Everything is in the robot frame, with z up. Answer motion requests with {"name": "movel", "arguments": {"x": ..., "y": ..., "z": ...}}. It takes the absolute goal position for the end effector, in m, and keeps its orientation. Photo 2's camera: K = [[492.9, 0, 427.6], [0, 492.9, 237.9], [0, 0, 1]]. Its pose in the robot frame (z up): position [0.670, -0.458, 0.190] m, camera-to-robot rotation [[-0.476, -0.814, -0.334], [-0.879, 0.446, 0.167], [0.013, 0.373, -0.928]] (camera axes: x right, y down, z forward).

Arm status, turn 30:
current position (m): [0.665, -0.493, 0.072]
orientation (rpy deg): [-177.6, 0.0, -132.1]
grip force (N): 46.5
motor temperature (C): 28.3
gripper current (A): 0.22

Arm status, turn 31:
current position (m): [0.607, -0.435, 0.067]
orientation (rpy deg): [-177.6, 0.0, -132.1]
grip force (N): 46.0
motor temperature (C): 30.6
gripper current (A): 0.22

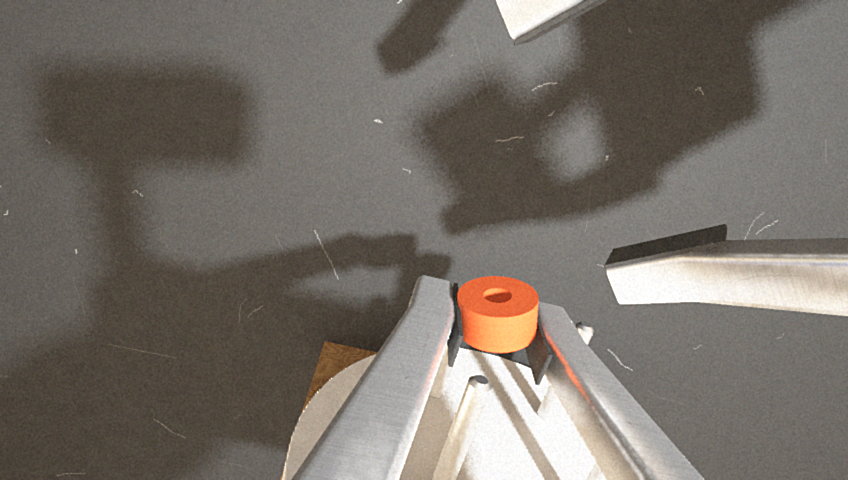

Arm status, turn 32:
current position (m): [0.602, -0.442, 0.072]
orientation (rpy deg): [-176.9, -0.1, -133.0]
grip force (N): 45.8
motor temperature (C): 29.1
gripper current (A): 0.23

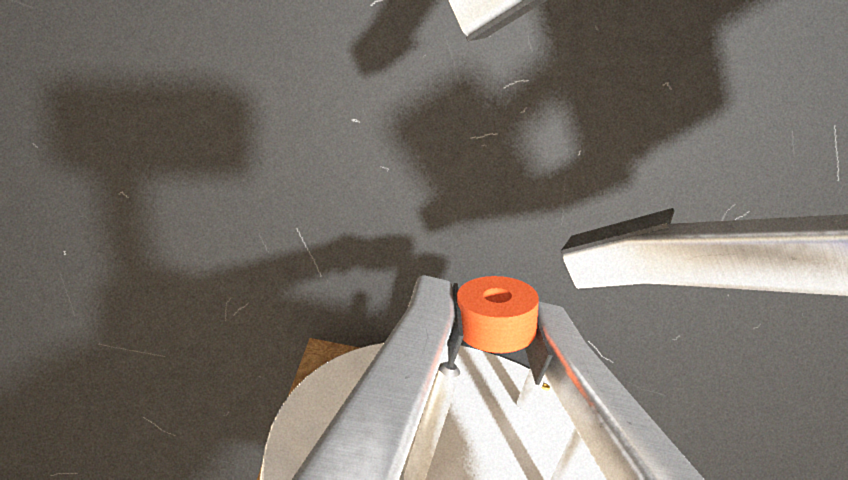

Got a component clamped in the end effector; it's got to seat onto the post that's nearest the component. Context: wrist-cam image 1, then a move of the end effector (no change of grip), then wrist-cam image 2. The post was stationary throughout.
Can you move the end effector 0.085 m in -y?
{"name": "movel", "arguments": {"x": 0.602, "y": -0.527, "z": 0.072}}
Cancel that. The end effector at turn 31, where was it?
[0.607, -0.435, 0.067]
